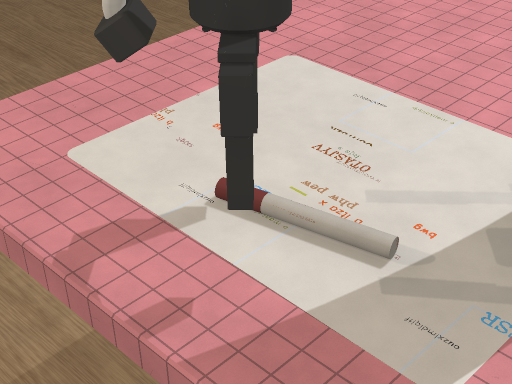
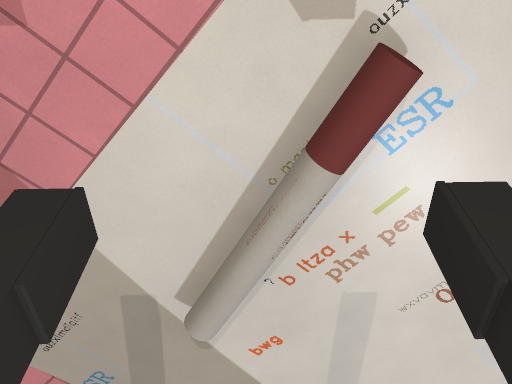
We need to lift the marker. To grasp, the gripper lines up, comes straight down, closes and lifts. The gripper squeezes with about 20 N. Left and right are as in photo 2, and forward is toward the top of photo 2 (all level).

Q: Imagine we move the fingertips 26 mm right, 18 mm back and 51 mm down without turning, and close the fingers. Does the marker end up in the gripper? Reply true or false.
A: true
